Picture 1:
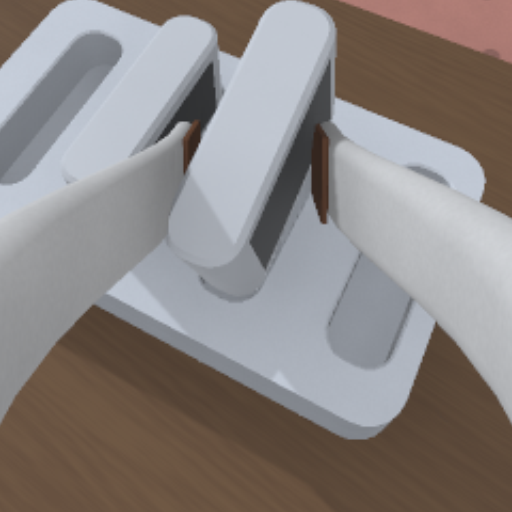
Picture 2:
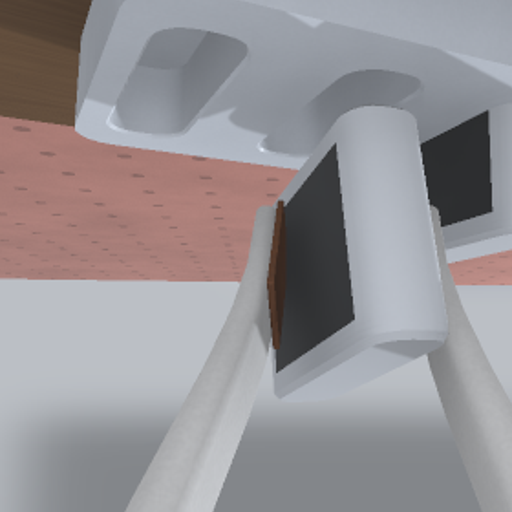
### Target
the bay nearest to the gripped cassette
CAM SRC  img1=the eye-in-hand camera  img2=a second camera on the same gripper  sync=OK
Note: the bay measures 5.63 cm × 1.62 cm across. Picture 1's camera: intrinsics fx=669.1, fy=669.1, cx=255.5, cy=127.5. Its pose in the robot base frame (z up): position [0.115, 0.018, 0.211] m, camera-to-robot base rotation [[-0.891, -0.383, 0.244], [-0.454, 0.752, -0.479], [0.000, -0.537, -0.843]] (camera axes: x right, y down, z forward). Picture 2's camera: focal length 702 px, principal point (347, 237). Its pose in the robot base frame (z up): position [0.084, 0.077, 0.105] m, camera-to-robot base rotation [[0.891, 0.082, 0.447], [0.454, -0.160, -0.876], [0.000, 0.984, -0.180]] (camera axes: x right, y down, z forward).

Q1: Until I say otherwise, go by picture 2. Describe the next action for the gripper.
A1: Tilt the gripped cassette's back end 5 deg to the left and 12 deg away from the viewer, pivoting on its leading end. Roll it 3 deg clockwise, as seen from its back end. Shift the gripped cassette 1.9 mm away from the viewer. Then guide it straight in.

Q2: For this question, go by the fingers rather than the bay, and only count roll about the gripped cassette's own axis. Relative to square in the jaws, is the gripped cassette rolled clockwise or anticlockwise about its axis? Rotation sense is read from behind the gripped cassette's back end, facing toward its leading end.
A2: clockwise
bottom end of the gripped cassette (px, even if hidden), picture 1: (270, 185)
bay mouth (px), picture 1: (269, 200)
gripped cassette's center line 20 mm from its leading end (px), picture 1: (263, 160)
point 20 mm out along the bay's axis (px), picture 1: (271, 163)
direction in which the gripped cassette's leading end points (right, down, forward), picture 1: [0.10, 0.36, 0.93]
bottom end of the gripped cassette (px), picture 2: (330, 172)
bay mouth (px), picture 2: (330, 121)
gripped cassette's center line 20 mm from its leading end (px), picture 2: (339, 261)
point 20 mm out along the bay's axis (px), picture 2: (330, 211)
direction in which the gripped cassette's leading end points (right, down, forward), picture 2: [-0.10, -0.92, 0.37]
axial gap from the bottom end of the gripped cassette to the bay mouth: 12.0 mm
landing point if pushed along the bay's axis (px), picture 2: (330, 118)
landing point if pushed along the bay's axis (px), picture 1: (269, 207)
